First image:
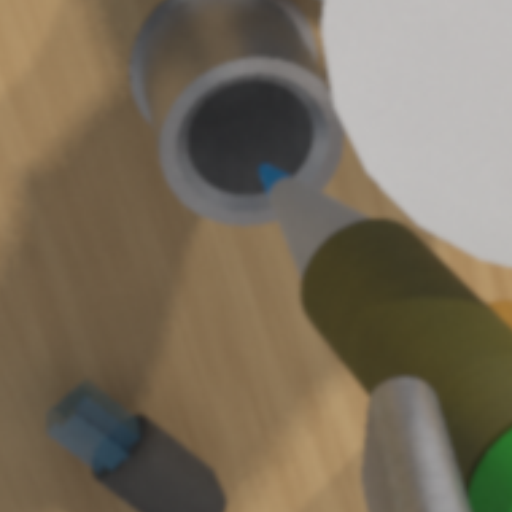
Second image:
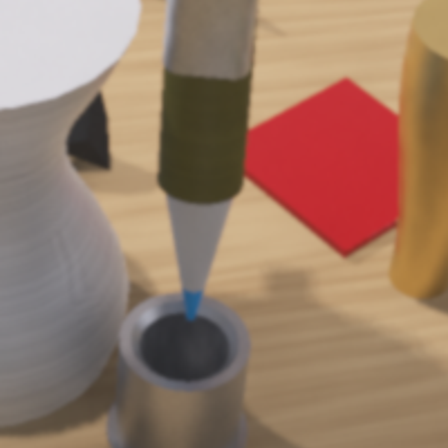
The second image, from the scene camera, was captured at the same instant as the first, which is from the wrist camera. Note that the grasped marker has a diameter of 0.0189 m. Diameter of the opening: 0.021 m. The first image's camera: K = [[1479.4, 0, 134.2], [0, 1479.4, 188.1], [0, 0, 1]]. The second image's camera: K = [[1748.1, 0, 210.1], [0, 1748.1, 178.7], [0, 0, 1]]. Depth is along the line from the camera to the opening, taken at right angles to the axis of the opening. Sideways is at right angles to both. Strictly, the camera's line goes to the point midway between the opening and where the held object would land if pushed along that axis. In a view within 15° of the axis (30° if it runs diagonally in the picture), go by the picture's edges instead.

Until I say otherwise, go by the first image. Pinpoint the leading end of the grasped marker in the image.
(264, 169)

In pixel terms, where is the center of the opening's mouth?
(252, 144)

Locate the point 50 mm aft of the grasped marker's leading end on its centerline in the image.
(409, 330)

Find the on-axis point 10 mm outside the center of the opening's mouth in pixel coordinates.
(263, 172)

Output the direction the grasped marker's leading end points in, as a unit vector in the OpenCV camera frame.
[-0.30, -0.43, 0.85]

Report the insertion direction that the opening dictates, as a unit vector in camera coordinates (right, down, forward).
[-0.09, -0.46, 0.88]

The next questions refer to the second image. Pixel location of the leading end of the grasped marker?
(190, 317)

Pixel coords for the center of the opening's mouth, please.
(185, 340)

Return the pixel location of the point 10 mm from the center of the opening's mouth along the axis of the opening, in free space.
(187, 311)

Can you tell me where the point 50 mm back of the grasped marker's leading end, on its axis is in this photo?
(204, 126)

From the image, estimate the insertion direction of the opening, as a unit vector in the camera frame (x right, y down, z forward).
[-0.07, 0.73, 0.68]

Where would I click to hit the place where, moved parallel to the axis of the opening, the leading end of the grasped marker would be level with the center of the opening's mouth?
(188, 338)

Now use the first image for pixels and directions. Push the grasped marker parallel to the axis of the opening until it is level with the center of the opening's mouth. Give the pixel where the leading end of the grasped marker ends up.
(256, 148)

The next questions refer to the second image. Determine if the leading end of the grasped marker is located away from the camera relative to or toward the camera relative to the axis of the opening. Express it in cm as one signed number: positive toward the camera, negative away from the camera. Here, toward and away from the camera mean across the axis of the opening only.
-0.07

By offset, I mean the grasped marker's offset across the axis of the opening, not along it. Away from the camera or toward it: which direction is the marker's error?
Away from the camera.

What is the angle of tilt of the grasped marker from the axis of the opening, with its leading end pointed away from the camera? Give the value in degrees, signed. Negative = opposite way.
-12

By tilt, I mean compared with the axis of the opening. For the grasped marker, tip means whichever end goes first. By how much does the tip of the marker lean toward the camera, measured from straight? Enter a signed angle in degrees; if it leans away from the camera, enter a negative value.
12°

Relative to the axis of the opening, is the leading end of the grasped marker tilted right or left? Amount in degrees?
Right, 1°
